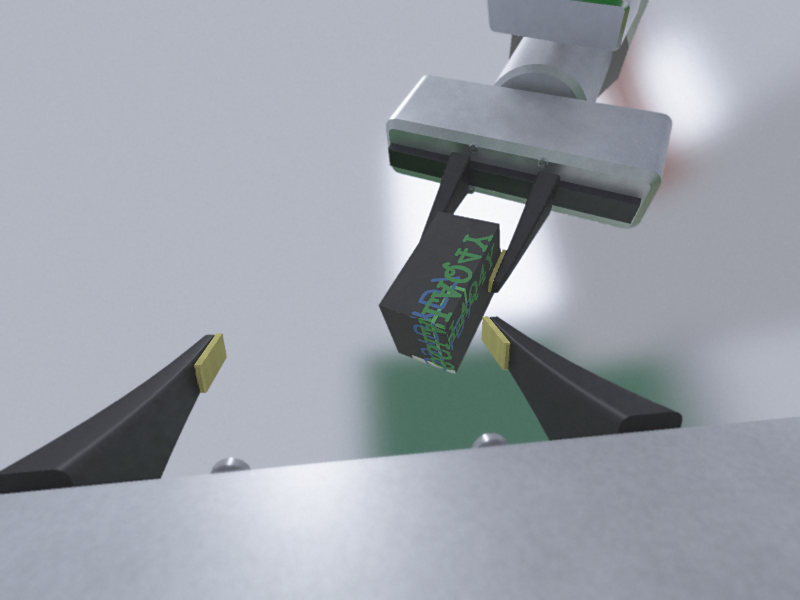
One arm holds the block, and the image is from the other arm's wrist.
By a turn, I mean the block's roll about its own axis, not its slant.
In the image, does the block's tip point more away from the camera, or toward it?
toward
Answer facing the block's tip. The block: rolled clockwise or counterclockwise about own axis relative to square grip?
counterclockwise
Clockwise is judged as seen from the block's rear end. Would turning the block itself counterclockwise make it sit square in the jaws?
yes
